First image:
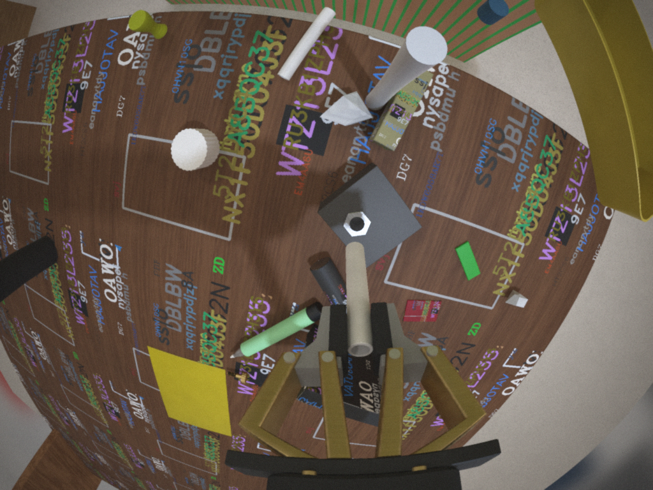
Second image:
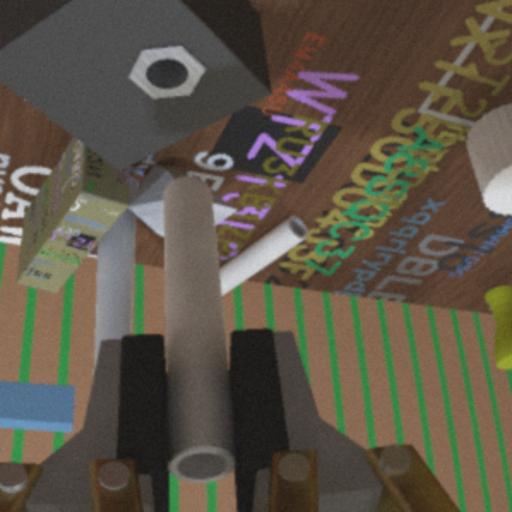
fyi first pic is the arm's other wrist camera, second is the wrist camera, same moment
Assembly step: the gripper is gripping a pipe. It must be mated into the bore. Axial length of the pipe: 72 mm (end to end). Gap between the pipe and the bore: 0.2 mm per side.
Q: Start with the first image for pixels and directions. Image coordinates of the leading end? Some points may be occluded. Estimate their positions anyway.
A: (354, 249)

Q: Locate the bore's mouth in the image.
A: (357, 224)

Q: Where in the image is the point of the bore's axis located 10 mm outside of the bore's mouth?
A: (357, 228)

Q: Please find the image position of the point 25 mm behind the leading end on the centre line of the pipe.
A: (356, 277)

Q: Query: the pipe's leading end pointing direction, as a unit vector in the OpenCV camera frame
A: [0.04, -0.59, 0.81]

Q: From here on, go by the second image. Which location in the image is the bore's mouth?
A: (167, 74)

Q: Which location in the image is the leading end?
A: (187, 196)

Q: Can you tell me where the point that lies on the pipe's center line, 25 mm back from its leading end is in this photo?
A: (192, 270)

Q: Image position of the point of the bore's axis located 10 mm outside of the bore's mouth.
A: (167, 100)

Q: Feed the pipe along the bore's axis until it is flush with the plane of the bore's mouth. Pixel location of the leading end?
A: (182, 65)

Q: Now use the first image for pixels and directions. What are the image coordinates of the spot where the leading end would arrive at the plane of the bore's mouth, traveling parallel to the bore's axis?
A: (351, 228)

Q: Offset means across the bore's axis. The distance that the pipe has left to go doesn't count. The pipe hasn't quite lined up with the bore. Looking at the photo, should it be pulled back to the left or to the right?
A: It should be pulled back to the right.

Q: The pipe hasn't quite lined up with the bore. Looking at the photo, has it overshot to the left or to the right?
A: It has overshot to the left.

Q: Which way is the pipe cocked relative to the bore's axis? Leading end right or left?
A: Right

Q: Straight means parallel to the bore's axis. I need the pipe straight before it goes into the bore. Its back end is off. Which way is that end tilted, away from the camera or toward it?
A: Away from the camera.

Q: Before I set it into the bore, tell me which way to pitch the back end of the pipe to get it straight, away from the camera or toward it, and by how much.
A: Toward the camera by 15.4°

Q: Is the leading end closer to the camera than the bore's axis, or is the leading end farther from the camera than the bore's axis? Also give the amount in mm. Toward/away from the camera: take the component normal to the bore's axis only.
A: 3 mm farther

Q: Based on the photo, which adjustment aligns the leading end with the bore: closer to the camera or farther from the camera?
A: Closer

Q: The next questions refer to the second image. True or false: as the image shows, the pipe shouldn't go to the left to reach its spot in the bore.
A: False
